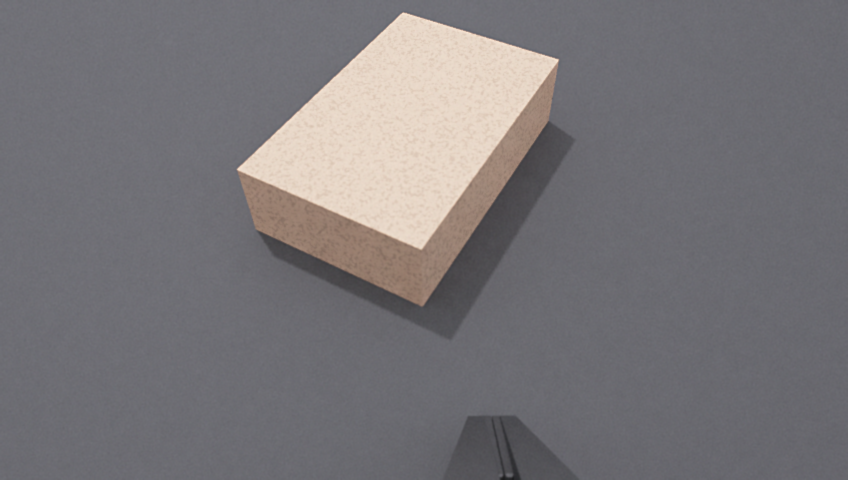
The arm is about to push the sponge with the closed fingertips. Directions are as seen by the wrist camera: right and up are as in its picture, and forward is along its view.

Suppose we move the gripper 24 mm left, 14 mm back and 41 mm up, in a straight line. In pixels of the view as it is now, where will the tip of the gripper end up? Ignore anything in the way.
(388, 260)

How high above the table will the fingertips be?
42 mm

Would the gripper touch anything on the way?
No.

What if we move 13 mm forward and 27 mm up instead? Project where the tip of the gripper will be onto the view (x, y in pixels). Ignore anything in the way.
(486, 312)

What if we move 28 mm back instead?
(505, 466)
